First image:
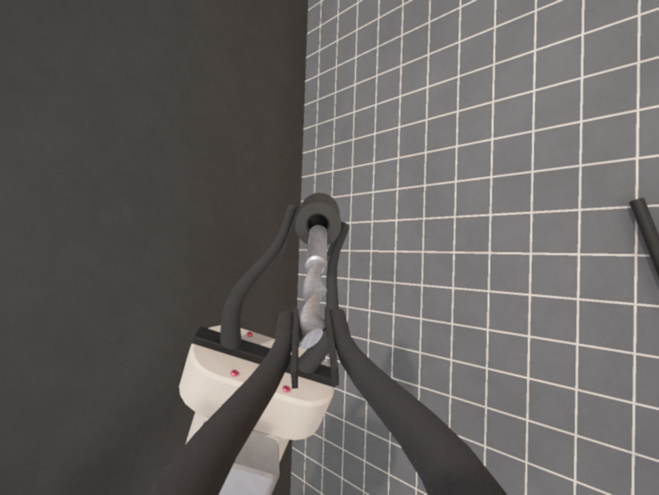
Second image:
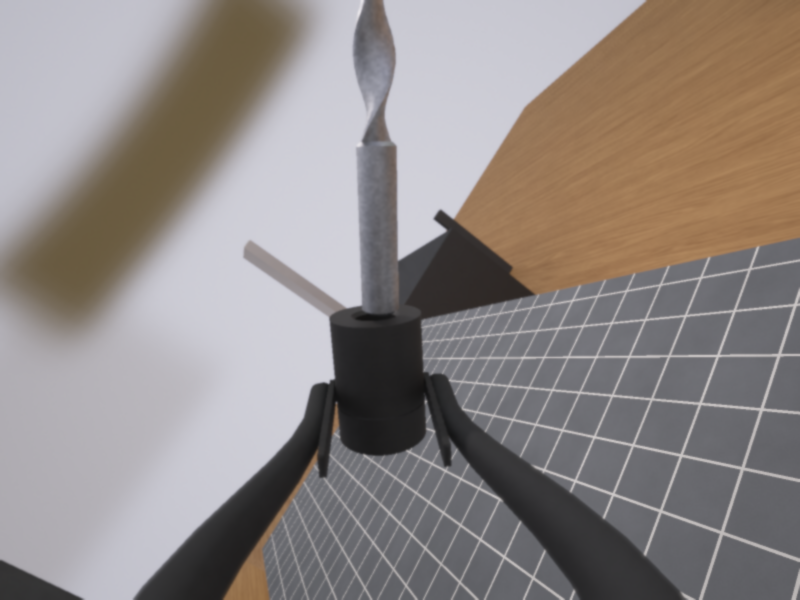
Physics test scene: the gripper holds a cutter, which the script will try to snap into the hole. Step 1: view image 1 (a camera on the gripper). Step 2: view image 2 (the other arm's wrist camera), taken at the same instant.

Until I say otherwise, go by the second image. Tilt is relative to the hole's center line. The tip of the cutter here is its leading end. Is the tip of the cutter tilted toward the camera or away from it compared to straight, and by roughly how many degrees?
Away from the camera, 6°
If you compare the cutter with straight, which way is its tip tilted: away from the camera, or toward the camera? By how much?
Away from the camera, 6 degrees
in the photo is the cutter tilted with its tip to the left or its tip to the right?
left
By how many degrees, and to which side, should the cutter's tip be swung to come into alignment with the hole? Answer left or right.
2 degrees, right
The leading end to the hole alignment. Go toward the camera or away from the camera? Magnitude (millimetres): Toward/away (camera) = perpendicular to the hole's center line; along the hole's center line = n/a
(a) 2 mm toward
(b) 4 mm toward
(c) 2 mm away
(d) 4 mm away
d
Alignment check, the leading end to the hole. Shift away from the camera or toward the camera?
away
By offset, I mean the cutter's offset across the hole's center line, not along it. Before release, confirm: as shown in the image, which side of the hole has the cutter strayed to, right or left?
Right
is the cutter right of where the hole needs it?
yes
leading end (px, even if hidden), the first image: (318, 232)
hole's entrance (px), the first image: (318, 225)
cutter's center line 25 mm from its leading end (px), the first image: (317, 251)
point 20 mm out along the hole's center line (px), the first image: (317, 234)
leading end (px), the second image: (380, 311)
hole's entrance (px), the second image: (375, 314)
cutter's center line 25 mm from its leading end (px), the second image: (378, 215)
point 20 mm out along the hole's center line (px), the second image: (370, 240)
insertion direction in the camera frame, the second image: [0.05, 0.97, 0.22]
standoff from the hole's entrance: 2 mm
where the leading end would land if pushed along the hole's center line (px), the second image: (380, 317)
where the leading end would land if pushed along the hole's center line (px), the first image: (318, 232)
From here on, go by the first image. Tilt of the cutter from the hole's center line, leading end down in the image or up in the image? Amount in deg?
6 degrees up
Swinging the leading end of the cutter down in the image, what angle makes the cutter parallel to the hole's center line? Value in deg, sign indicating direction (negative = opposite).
+6
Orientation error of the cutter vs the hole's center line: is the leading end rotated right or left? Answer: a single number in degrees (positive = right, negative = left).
0
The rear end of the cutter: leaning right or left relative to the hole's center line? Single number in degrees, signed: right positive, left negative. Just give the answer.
0
